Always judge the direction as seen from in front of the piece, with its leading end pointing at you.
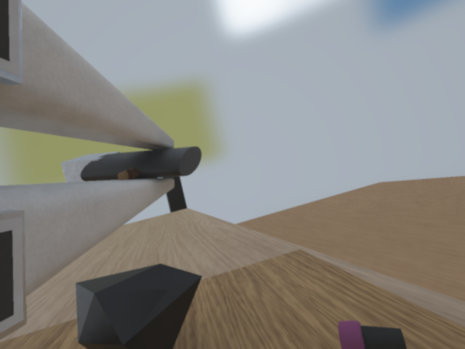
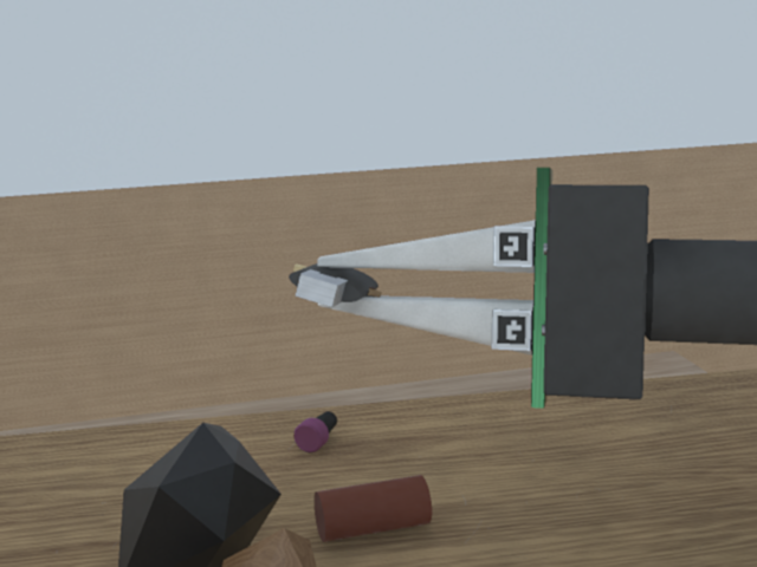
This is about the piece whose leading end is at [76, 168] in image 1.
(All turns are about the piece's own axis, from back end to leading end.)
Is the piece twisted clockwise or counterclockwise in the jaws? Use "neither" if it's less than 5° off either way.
clockwise

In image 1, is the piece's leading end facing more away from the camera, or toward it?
away

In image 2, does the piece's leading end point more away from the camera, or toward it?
toward

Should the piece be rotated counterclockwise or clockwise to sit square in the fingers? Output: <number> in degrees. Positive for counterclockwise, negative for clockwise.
15
